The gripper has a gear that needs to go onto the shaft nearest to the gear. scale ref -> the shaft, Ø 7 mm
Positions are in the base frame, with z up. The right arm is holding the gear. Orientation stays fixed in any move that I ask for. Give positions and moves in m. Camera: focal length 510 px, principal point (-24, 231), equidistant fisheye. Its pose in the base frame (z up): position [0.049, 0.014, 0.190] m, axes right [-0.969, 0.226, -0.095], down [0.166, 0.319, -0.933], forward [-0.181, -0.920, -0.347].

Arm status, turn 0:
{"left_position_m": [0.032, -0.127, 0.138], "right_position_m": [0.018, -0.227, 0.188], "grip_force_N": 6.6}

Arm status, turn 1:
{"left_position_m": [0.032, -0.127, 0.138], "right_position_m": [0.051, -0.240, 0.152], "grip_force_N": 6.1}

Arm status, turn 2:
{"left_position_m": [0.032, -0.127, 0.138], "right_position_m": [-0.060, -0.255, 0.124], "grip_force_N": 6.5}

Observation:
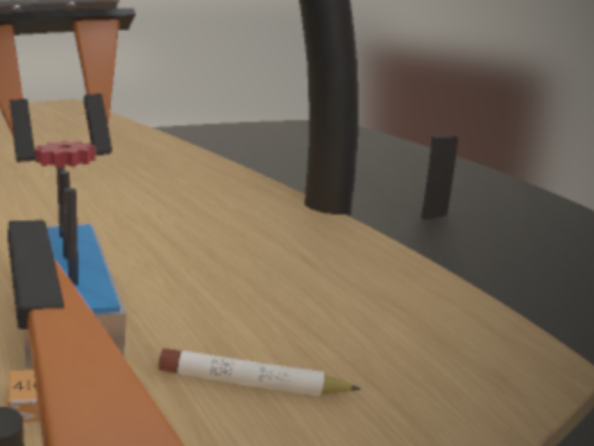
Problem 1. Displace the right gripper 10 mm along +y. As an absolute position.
[-0.060, -0.245, 0.124]
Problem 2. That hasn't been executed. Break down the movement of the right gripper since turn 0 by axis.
[-0.078, -0.028, -0.064]
